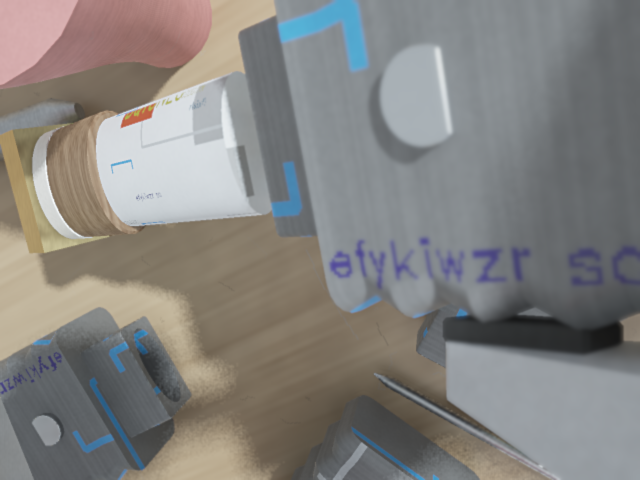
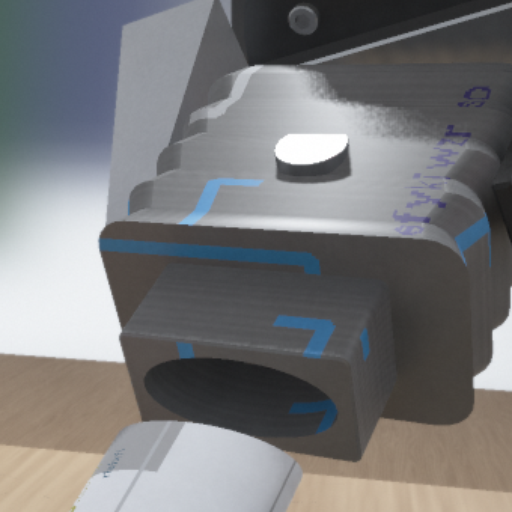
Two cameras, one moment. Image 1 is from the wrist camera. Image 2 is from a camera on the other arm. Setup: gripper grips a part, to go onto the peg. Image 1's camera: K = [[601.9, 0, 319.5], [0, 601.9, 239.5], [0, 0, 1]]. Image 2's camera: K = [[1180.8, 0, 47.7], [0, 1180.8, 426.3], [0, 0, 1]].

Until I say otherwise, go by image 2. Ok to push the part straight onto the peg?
Yes. It's lined up and straight, so push it straight on.
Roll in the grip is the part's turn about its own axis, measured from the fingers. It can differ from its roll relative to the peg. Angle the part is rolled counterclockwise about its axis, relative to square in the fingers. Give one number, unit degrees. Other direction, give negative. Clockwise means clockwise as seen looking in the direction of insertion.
+15
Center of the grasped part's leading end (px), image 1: [297, 130]
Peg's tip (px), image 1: [251, 143]
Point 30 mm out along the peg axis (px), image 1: [410, 108]
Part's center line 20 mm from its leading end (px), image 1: [412, 105]
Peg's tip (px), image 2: [205, 456]
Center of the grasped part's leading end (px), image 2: [236, 398]
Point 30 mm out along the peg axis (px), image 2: [296, 291]
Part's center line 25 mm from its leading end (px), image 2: [308, 270]
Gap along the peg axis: 10.1 mm
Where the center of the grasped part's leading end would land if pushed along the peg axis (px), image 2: [203, 458]
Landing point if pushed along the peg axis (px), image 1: [252, 141]
